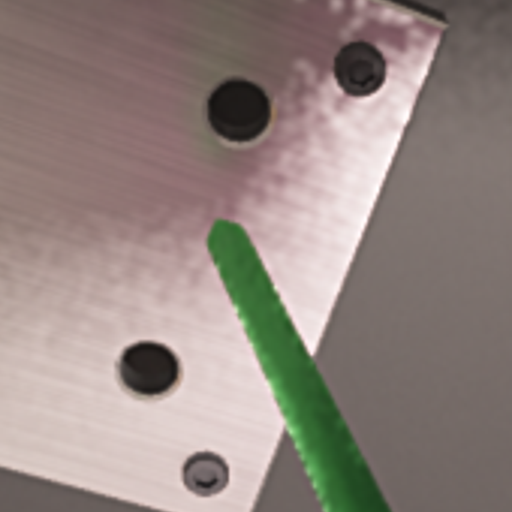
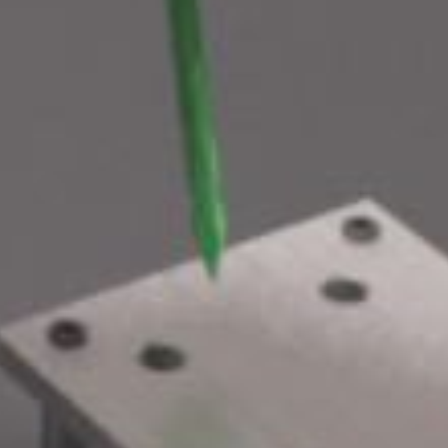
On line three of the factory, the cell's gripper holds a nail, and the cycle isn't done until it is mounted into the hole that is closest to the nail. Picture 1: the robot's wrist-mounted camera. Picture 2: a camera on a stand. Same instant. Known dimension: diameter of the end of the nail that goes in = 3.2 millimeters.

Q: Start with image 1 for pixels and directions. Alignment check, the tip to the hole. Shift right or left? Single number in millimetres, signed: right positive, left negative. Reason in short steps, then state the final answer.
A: Tip at [217, 220], hole at [239, 112]
Gap along the axis ≈ 6.9 mm
Pushed straight in, it lands at [217, 189]
Its miss has a component of 26.0 px left
Scale that way ≈ 12.59 px/mm
Offset = 26.0 / 12.59 = 2.1 mm
Answer: 2.1
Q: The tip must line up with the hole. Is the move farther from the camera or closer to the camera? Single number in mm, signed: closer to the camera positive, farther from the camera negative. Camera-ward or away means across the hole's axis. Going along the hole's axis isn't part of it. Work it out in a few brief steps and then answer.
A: Image 1: tip at [217, 220], hole at [239, 112]
Image 2: tip at [214, 280], hole at [161, 355]
Let g be the gap along the axis, d the offset away from image 1's camera, and s the offset to the right in image 1
s ≈ -2.1 mm
In image 1 it looks 8.0 mm out along the axis: 0.3 g + 0.95 d + 0.02 s = 8.0
In image 2 it looks 8.0 mm out along the axis: 0.82 g + 0.48 d + 0.3 s = 8.0
Solving: g = 6.8 mm, d = 6.3 mm
Answer: 6.3
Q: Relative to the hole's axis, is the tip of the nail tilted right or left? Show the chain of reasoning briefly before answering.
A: Tip at [217, 220]
30 mm back along its center line: [293, 378]
If it were straight, that would be at [223, 400]
The difference has a component of 71.2 px right
At about 16.23 px/mm, that's 71.2 / 16.23 = 4.4 mm
Its rear end leans asin(4.4 / 30) = 8° that way, so its tip points left
Answer: Left
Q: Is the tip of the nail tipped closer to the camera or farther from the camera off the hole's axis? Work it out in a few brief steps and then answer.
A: Tip at [217, 220]
30 mm back along its center line: [293, 378]
If it were straight, that would be at [223, 400]
The difference has a component of 16.3 px closer to the camera
At about 14.41 px/mm, that's 16.3 / 14.41 = 1.1 mm
Its rear end leans asin(1.1 / 30) = 2° that way, so its tip points farther from the camera
Answer: Farther
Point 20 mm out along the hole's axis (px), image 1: [245, 204]
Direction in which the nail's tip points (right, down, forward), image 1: [-0.28, -0.49, 0.83]
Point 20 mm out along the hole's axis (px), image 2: [169, 192]
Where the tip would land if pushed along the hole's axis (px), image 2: [211, 335]
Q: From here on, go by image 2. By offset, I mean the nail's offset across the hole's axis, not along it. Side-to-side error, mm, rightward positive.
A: 5.1 mm
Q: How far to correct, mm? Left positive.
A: 5.1 mm
